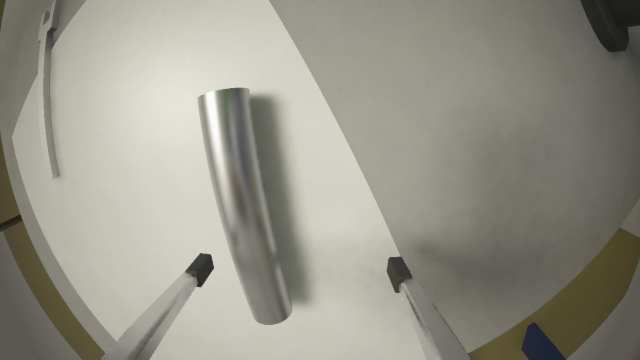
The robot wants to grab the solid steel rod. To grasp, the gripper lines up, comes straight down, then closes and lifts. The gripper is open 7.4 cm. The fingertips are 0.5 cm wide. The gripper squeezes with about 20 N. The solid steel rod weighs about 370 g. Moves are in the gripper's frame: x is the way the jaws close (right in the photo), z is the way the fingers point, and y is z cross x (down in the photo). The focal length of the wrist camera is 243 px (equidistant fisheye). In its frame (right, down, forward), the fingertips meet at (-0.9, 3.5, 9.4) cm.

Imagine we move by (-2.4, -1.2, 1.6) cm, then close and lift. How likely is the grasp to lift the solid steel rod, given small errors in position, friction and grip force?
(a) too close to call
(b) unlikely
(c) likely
a
